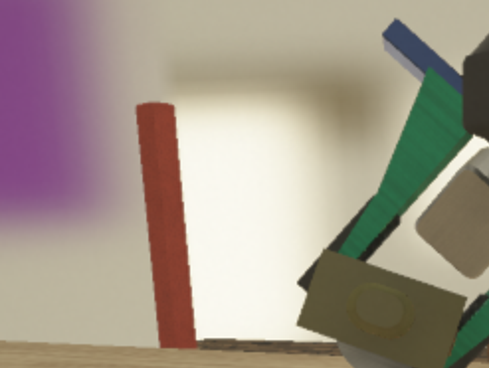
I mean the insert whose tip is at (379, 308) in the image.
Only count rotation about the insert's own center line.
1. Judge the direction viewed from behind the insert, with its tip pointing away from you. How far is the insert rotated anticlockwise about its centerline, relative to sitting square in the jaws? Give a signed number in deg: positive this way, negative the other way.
-23
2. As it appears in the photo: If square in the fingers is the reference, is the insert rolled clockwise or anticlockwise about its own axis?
anticlockwise
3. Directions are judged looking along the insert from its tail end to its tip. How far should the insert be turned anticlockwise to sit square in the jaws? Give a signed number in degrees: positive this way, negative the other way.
23
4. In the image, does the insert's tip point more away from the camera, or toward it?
toward
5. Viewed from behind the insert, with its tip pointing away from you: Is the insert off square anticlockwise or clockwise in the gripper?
clockwise
